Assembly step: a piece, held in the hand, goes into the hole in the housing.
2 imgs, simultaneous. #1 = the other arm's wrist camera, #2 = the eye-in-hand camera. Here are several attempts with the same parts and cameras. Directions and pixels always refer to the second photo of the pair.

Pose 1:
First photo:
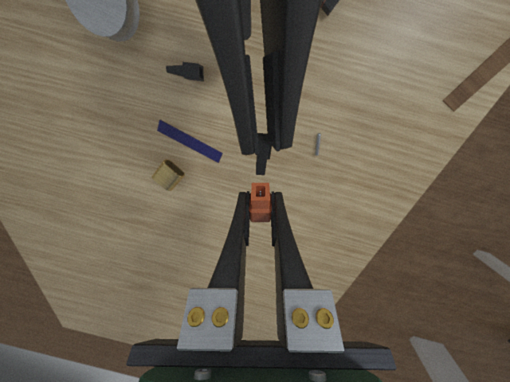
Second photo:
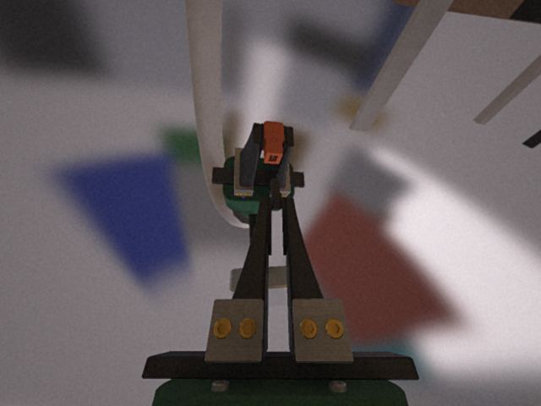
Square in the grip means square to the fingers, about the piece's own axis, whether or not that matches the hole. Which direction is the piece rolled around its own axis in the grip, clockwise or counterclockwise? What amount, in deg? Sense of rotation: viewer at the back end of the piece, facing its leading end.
11.8° clockwise
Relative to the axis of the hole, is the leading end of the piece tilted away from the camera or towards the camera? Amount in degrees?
6.6° towards
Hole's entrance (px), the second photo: (273, 158)
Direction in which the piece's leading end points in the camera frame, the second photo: [-0.07, -0.98, 0.16]
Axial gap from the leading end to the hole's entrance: 15.4 mm

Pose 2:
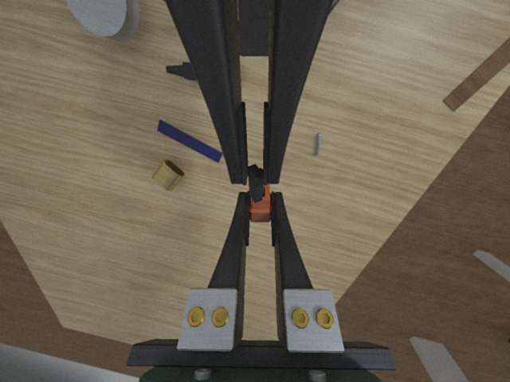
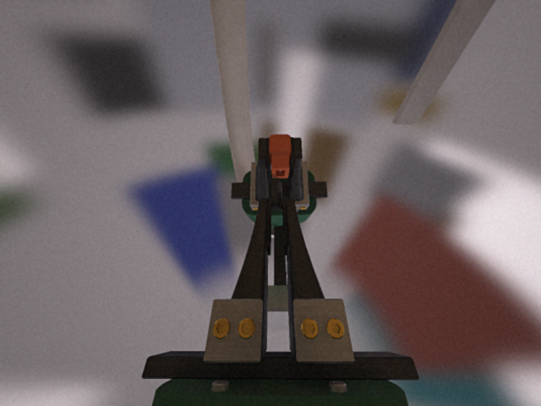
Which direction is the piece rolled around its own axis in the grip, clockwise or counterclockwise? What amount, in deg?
29.4° counterclockwise
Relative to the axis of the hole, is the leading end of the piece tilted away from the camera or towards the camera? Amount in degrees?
2.9° away
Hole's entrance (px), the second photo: (280, 173)
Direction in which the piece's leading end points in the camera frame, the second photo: [0.00, -0.93, 0.36]
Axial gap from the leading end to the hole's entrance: 2.4 mm

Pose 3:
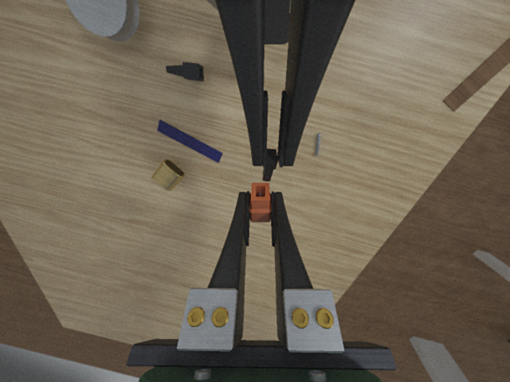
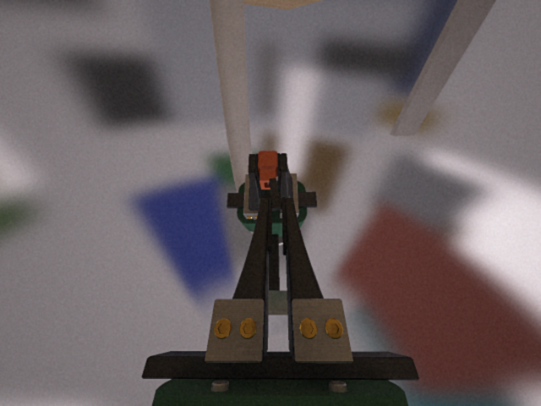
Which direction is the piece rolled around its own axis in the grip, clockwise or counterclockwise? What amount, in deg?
0.5° clockwise
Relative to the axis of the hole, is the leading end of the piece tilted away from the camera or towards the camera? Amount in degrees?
8.1° towards
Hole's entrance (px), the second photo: (268, 185)
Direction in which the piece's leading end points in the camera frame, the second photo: [-0.12, -0.97, 0.22]
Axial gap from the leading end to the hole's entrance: 1.5 mm

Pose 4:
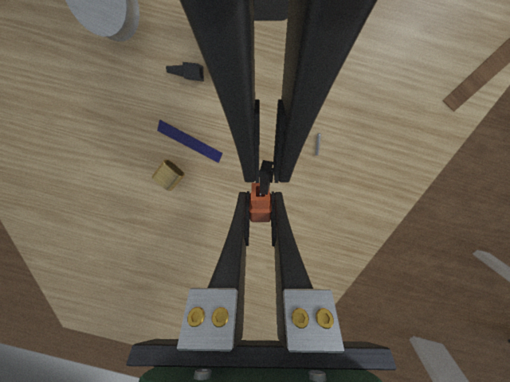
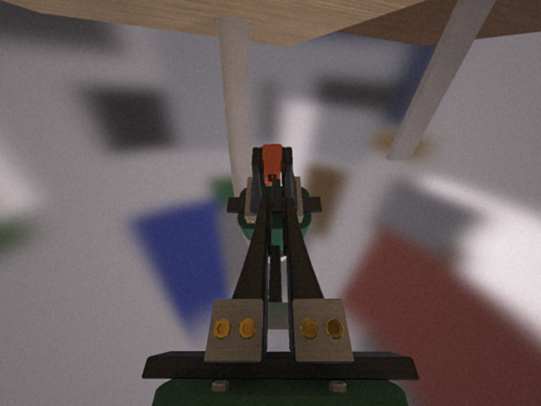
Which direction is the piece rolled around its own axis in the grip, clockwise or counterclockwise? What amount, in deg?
13.0° clockwise
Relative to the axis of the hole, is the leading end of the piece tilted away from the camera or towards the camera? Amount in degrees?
7.6° towards
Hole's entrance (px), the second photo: (272, 178)
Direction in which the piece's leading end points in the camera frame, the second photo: [0.00, -0.93, 0.36]
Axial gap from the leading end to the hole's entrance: 2.3 mm

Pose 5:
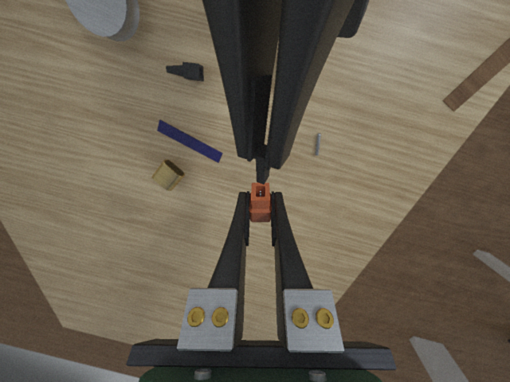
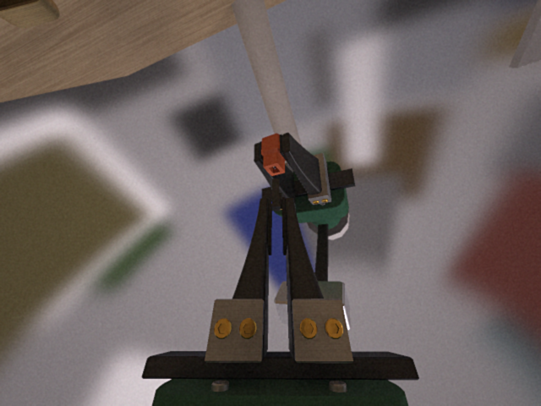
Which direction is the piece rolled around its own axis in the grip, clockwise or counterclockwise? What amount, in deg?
0.0°
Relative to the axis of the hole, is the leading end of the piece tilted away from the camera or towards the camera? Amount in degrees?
1.2° towards
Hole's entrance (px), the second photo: (274, 169)
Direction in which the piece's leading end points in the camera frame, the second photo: [0.00, -0.94, 0.34]
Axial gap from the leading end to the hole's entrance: 9.1 mm
